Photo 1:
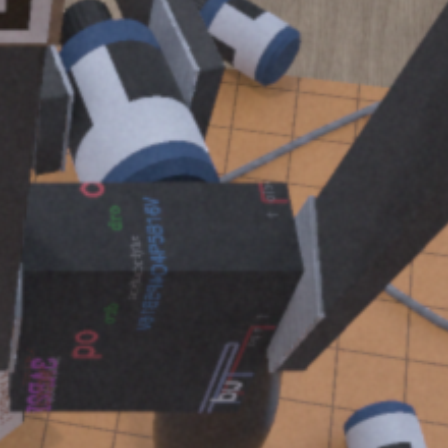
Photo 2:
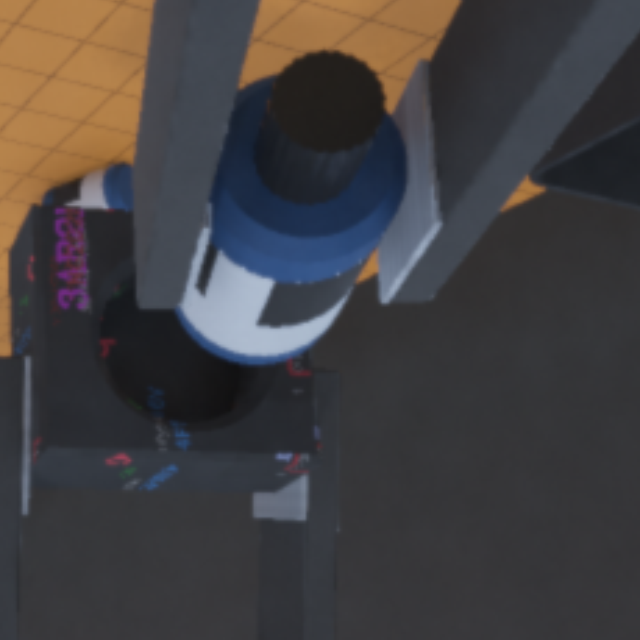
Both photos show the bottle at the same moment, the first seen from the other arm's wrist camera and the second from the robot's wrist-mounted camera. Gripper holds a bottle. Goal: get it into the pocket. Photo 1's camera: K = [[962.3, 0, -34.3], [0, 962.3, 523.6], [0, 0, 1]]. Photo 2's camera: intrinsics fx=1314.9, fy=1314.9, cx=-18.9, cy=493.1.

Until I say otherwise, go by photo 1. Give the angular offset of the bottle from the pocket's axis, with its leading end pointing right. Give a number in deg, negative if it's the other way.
13

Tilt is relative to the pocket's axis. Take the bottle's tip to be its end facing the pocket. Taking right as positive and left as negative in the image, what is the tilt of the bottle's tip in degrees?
13°

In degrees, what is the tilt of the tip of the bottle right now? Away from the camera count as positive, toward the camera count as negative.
+5°

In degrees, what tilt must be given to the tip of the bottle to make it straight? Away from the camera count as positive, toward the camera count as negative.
-5°

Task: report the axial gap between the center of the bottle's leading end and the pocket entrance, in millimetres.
12 mm

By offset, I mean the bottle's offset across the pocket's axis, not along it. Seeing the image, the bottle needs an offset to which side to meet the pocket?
The left

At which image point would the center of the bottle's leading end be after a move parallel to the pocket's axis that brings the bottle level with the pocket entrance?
[168, 267]

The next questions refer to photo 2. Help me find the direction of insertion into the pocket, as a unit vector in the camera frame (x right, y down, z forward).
[-0.18, 0.24, 0.95]

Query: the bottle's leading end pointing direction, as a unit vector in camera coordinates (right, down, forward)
[0.05, 0.22, 0.97]

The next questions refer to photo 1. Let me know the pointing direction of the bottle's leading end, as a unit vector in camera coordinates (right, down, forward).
[0.23, 0.89, -0.40]

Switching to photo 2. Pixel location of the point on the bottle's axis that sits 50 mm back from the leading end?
[325, 108]

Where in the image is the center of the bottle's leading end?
[252, 289]

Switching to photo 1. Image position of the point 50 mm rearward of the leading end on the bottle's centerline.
[84, 28]

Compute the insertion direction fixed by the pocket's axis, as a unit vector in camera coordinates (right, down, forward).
[0.00, 0.90, -0.43]

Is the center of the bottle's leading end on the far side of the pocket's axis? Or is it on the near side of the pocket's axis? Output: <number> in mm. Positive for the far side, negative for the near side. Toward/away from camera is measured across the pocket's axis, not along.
4

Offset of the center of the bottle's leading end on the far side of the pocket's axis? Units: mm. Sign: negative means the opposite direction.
4

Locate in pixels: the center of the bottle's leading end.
[162, 214]

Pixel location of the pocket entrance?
[139, 257]

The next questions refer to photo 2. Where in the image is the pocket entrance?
[186, 336]

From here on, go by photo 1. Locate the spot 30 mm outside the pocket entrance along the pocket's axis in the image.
[127, 133]

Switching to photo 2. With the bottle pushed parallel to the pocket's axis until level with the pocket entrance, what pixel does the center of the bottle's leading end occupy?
[221, 322]

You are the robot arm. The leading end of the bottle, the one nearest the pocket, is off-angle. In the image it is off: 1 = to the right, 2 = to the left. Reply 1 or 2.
1

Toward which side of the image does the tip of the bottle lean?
Right
